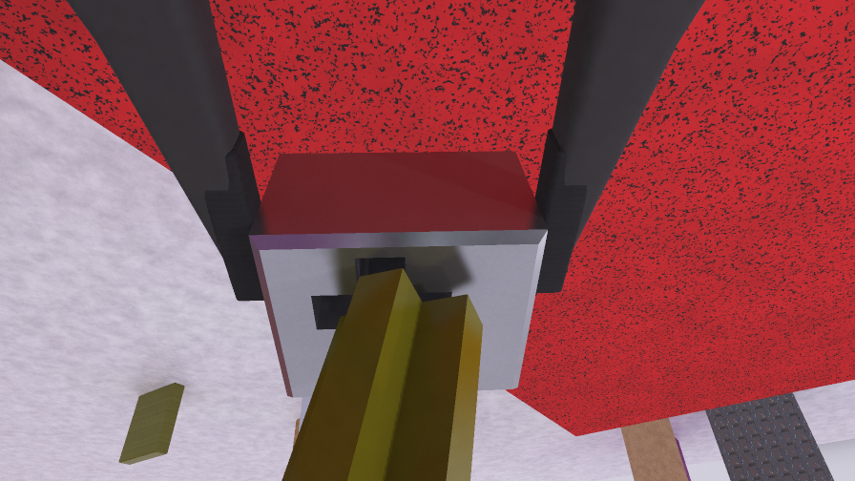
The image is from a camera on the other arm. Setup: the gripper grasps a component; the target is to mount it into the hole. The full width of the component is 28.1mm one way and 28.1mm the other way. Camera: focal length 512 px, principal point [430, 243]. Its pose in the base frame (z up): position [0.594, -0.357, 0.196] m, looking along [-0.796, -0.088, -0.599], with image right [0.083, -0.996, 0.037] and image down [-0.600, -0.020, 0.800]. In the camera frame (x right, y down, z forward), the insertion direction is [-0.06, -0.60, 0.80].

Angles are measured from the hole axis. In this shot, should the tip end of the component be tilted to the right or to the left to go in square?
It should be tilted to the left.

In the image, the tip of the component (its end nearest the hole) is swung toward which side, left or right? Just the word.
right

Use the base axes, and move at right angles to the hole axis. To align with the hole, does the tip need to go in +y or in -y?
+y

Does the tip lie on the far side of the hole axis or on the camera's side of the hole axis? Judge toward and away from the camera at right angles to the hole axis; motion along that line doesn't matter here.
Camera's side

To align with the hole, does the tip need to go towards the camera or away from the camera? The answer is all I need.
Away

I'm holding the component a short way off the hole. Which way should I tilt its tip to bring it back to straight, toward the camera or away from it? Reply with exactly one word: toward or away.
away

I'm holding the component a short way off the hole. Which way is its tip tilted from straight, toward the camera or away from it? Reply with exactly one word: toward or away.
toward

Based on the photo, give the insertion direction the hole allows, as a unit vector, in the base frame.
[-0.28, 0.00, -0.96]

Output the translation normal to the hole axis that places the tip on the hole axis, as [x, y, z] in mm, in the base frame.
[-1.0, 5.6, 0.3]

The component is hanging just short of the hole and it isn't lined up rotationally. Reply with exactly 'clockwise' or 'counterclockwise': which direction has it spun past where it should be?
counterclockwise

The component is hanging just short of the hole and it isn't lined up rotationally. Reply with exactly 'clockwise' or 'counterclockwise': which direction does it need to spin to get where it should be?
clockwise

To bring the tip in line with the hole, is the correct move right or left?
Left

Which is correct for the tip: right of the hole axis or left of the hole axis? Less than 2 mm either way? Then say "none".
Right

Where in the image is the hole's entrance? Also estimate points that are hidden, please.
[383, 311]

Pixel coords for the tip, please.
[410, 320]

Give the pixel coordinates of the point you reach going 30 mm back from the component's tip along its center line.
[378, 463]

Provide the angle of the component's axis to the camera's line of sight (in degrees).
50.5 degrees

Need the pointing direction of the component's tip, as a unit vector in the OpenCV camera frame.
[0.14, -0.65, 0.75]

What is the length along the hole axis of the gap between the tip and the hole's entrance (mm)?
3.8 mm

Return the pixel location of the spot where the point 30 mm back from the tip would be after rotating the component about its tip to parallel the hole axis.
[415, 458]

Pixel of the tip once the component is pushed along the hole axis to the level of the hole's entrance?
[409, 307]

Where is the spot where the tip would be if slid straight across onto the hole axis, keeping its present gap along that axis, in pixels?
[382, 324]
